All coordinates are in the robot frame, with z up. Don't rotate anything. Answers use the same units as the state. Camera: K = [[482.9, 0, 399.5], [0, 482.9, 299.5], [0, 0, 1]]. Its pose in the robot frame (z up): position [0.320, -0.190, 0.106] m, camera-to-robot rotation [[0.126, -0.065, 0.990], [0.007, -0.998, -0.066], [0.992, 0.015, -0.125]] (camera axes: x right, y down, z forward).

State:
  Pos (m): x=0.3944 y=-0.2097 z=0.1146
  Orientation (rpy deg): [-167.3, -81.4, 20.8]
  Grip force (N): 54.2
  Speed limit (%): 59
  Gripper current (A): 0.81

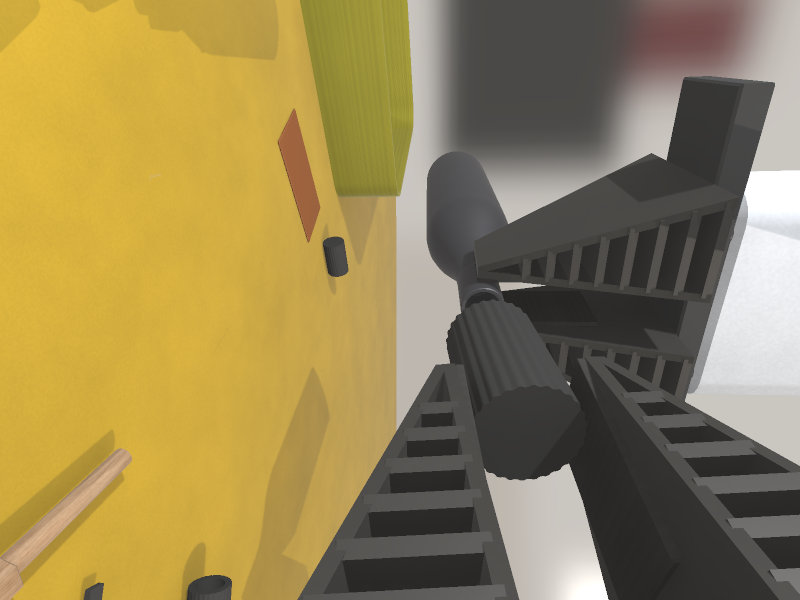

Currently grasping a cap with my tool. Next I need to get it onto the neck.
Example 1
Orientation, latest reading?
[-167.3, -81.4, 20.8]
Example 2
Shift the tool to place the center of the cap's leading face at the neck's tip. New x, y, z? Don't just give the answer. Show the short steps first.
Now at x=0.3944 y=-0.2097 z=0.1146
Move by x=0.0196 y=0.0043 z=-0.0005
x: 0.3944 + 0.0196 = 0.4140
y: -0.2097 + 0.0043 = -0.2054
z: 0.1146 - 0.0005 = 0.1141
=> x=0.4140 y=-0.2054 z=0.1141
